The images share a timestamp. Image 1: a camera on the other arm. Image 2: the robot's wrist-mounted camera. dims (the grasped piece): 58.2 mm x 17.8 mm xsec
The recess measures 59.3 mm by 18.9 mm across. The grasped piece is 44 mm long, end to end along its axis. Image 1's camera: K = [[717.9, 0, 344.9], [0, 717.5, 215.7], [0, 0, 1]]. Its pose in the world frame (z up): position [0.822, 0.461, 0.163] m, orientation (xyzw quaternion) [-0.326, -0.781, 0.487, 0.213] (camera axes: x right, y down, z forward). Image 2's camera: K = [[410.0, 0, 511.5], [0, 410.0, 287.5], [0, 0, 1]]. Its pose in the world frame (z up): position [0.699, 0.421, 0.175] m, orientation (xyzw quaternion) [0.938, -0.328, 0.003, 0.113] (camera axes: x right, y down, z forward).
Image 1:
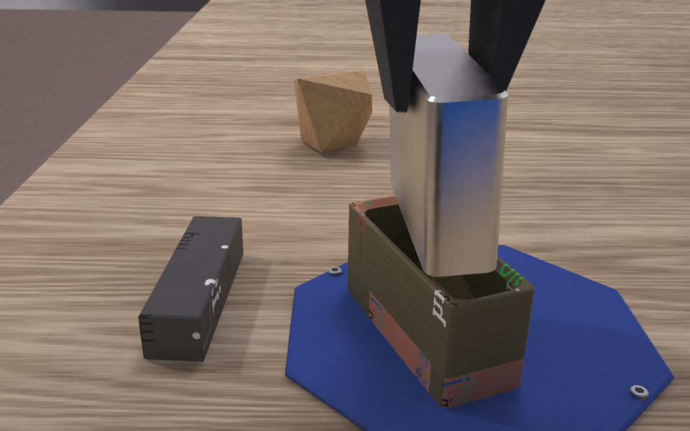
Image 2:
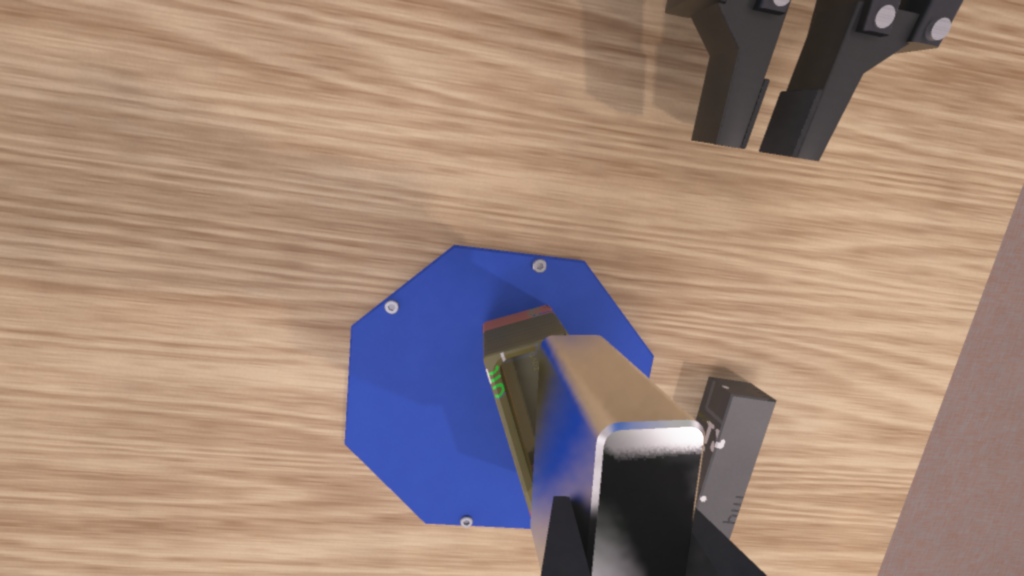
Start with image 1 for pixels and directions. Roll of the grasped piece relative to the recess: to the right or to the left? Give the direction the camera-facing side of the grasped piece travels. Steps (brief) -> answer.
Across its leading end, its midline runs from x=407, y=223 to x=466, y=219
Matched to the recess, that would run from x=410, y=227 to x=462, y=215
So it's rolled about 17° to the left
Answer: left

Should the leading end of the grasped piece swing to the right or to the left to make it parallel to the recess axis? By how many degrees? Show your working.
Leading end at x=437, y=221
30 mm back along its center line: x=439, y=116
If it were straight, that would be at x=445, y=115
The difference has a component of 6.0 px to the left
At about 3.98 px/mm, that's 6.0 / 3.98 = 1.5 mm
Its rear end leans asin(1.5 / 30) = 3° that way, so its leading end points to the right
Answer: left, 3 degrees

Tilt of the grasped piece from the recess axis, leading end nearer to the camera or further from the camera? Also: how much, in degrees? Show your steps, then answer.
Leading end at x=437, y=221
30 mm back along its center line: x=439, y=116
If it were straight, that would be at x=445, y=115
The difference has a component of 1.0 px nearer to the camera
At about 1.2 px/mm, that's 1.0 / 1.2 = 0.8 mm
Its rear end leans asin(0.8 / 30) = 2° that way, so its leading end points further from the camera
Answer: further, 2 degrees

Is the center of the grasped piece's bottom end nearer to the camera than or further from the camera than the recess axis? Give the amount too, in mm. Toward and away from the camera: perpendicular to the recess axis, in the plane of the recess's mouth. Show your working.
Image 1: leading end at x=437, y=221, recess at x=432, y=240
Image 2: leading end at x=566, y=437, recess at x=553, y=445
Let g be the gap along the axis, d the offset away from image 1's camera, and s the offset to the right in image 1
s ≈ 1.0 mm
In image 1 it looks 5.2 mm out along the axis: 0.89 g + 0.46 d = 5.2
In image 2 it looks 4.0 mm across the axis (right is positive): -0.54 d - 0.84 s = 4.0
Solving: g = 10.5 mm, d = -9.0 mm
Answer: nearer, 9.0 mm
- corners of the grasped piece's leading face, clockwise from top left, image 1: x=391, y=181, x=443, y=177, x=495, y=272, x=428, y=278
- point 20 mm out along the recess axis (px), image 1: x=437, y=176
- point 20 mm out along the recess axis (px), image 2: x=567, y=491
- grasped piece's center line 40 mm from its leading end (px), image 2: x=627, y=564
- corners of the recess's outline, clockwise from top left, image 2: x=496, y=364, x=561, y=346, x=604, y=517, x=546, y=534
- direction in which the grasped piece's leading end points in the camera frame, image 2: [-0.13, -0.20, 0.97]
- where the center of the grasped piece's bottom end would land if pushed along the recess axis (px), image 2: x=559, y=417
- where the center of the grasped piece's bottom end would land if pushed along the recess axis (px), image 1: x=434, y=255

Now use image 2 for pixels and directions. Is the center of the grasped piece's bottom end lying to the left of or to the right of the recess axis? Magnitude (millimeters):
right, 4.2 mm

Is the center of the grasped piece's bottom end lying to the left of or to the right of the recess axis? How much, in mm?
right, 4.2 mm
